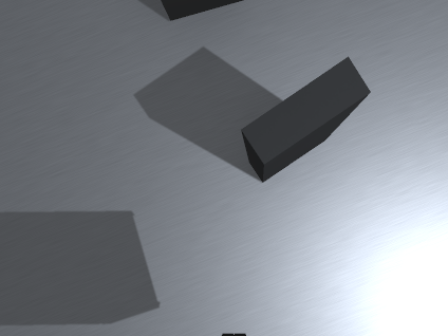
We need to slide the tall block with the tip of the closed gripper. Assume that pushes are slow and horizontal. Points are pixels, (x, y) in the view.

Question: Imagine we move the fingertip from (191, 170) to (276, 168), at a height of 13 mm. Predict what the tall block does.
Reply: It slides, and turns counterclockwise by about 20° (seen from above).
